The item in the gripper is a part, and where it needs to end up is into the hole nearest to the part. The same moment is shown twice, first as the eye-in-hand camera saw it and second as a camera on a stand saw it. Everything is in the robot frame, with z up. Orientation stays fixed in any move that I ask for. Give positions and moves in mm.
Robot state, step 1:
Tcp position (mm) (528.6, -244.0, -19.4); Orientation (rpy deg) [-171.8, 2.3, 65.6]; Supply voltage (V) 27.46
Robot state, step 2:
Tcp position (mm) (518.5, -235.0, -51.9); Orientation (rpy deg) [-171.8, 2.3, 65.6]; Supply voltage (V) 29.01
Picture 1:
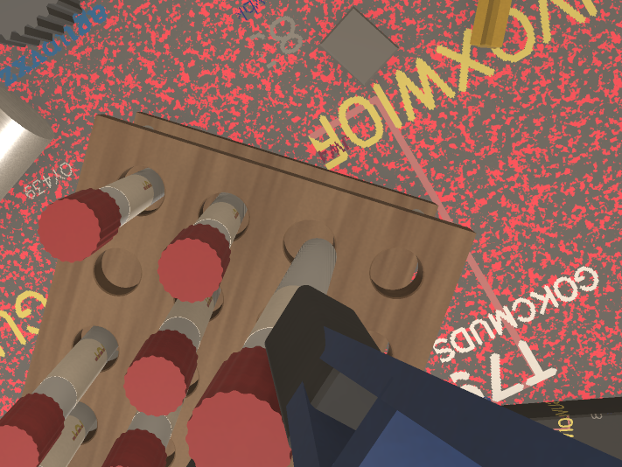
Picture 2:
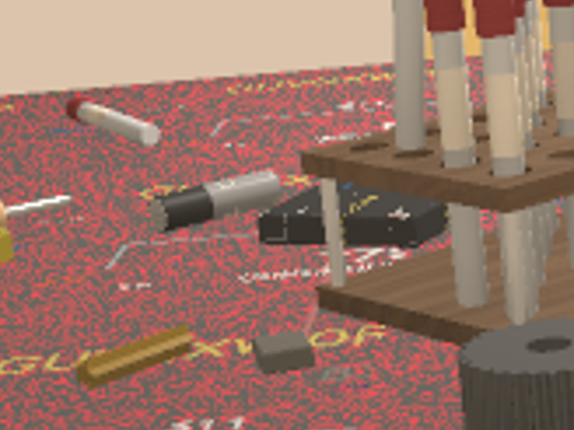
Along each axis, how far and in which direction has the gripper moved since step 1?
(-10.1, 9.0, -32.5)
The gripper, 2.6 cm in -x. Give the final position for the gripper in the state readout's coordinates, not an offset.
(492.5, -235.0, -51.9)
